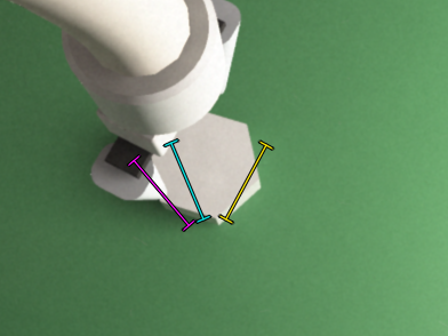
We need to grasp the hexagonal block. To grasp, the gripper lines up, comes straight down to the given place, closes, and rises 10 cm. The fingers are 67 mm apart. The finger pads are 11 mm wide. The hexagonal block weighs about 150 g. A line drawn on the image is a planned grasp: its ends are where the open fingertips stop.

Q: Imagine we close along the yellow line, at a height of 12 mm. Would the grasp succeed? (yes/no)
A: no
